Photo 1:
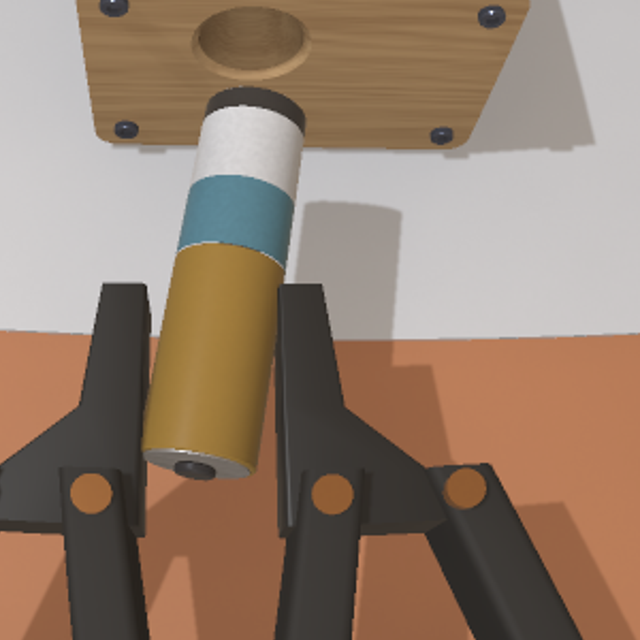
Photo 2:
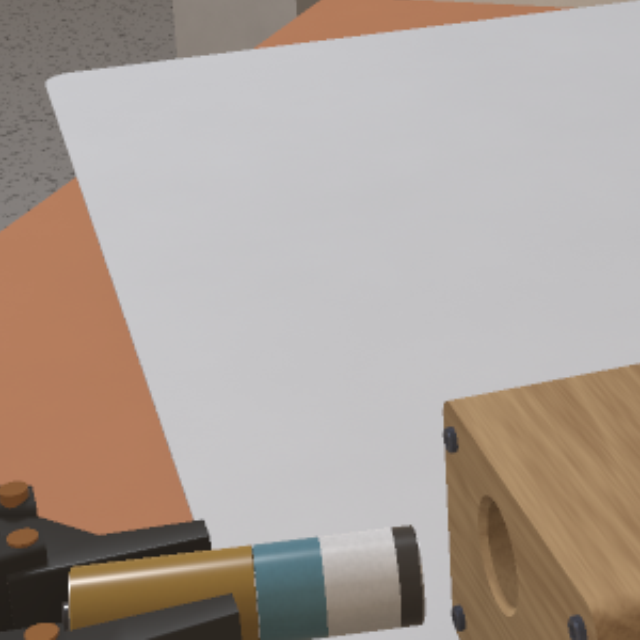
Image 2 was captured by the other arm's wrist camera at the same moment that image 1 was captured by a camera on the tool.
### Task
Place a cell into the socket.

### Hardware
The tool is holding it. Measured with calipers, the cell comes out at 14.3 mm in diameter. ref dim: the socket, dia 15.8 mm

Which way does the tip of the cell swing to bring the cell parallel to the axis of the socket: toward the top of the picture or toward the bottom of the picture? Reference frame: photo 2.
up
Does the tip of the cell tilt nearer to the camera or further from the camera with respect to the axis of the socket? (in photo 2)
nearer
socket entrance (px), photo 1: (251, 45)
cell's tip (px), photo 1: (256, 114)
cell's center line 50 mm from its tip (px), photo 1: (195, 465)
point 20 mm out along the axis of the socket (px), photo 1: (253, 161)
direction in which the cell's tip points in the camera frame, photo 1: [0.15, -0.83, 0.53]
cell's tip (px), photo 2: (419, 574)
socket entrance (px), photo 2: (497, 555)
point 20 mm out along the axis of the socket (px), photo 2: (368, 584)
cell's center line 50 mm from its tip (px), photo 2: (72, 618)
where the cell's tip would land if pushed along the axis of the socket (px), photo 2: (498, 556)
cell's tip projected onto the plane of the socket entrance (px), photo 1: (254, 44)
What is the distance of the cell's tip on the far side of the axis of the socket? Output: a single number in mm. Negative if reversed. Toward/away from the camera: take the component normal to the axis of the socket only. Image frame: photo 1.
-0.1
